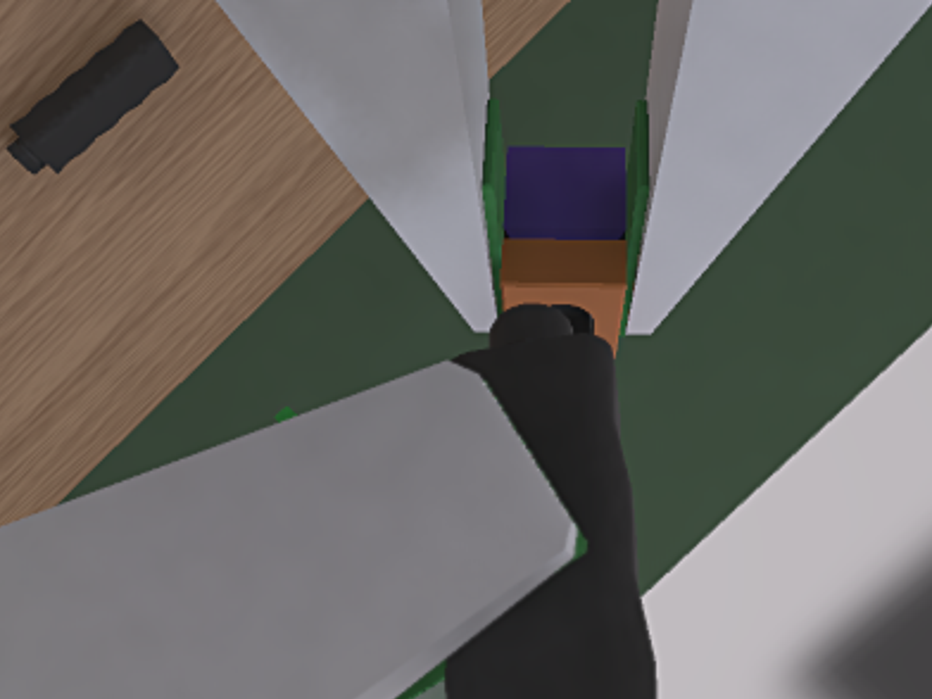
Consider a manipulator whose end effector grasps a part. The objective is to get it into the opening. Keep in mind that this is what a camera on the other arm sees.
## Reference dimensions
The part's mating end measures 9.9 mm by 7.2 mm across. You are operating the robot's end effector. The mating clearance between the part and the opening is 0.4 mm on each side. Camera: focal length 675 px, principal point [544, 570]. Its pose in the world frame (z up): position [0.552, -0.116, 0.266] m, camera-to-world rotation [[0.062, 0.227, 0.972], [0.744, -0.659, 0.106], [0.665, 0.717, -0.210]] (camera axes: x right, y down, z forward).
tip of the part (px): [533, 345]
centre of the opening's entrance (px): [562, 330]
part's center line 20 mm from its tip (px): [548, 551]
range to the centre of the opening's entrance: 10.0 cm
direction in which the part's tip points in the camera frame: [-0.06, -0.90, 0.42]
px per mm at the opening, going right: 7.1
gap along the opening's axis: 23.4 mm
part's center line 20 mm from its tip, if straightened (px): [525, 567]
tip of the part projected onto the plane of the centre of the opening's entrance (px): [541, 132]
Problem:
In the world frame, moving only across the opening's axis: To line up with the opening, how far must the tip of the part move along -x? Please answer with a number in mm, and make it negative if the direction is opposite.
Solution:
-31.1
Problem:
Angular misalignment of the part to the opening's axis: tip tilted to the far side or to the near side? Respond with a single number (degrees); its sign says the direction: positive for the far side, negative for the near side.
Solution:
9.5
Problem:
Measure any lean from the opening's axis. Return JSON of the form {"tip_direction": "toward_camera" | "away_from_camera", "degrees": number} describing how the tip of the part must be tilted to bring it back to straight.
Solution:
{"tip_direction": "toward_camera", "degrees": 9.5}
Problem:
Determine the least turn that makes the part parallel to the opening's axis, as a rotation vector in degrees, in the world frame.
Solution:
[6, 6, 6]
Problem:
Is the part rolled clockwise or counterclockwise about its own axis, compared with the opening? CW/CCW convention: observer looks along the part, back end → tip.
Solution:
counterclockwise
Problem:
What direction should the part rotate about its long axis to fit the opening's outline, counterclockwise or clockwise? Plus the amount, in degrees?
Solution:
clockwise, 8.5 deg
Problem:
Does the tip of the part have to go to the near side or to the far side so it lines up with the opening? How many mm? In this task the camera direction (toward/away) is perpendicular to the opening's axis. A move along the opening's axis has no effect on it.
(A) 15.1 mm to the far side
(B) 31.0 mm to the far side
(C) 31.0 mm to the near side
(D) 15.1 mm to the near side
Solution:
B
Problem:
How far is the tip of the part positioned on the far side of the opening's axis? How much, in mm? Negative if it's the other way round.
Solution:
-31.0
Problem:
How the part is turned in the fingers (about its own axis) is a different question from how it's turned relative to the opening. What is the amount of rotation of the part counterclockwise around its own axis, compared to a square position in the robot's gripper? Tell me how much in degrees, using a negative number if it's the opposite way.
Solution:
-1.8
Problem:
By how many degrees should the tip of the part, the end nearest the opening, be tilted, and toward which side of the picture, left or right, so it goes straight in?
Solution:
4.9° to the right
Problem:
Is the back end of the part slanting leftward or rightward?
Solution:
It slants rightward.
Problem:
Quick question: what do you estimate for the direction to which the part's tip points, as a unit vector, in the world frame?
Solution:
[0.20, 0.60, -0.78]
